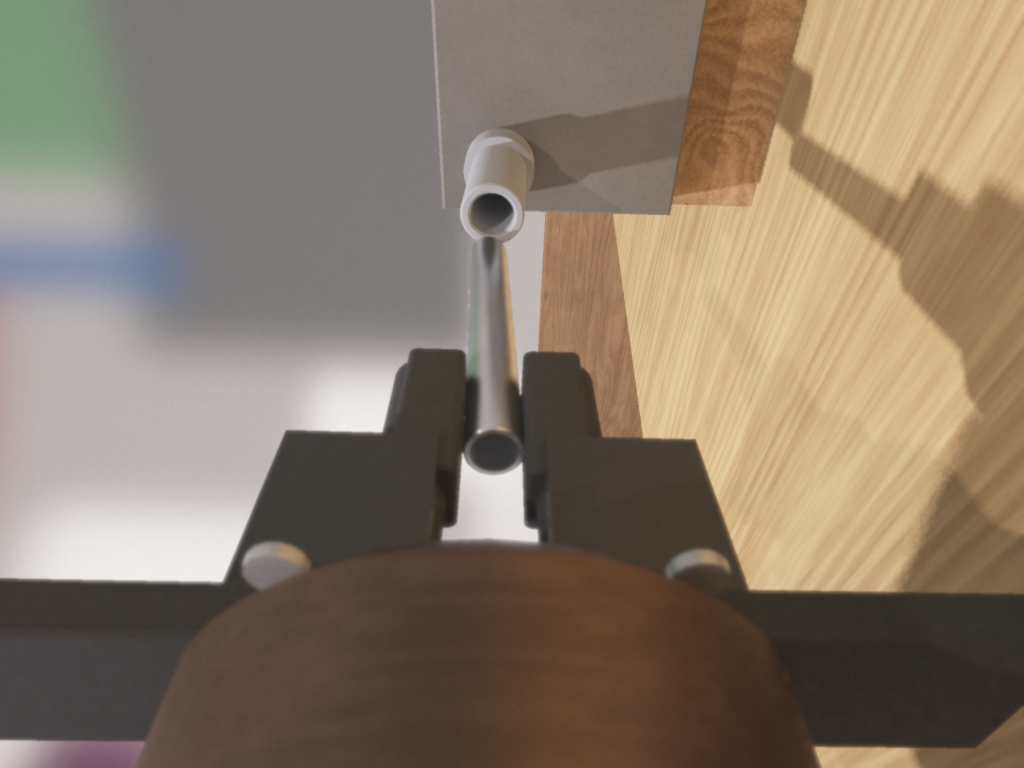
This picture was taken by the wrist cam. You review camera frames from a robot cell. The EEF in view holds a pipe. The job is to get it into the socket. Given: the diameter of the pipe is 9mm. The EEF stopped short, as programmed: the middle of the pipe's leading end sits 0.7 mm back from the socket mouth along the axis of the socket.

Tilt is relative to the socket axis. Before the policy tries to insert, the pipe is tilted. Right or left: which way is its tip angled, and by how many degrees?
Left, 4 degrees

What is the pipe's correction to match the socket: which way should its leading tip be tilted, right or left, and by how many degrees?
Right, 4 degrees

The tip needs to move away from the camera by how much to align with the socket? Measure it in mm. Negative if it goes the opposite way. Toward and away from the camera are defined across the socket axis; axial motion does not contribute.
-9.7

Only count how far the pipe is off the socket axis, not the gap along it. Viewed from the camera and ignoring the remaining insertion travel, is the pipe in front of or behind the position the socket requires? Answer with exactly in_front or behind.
behind

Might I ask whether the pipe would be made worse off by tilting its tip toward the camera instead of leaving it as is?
No

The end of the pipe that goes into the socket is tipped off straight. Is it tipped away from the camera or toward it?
away

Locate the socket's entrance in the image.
(492, 215)

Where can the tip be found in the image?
(488, 254)

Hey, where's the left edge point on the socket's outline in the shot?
(470, 211)

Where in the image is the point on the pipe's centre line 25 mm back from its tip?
(489, 298)

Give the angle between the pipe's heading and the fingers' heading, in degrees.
5°

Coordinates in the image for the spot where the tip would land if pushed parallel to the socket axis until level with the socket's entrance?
(488, 253)

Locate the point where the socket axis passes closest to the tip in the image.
(492, 216)
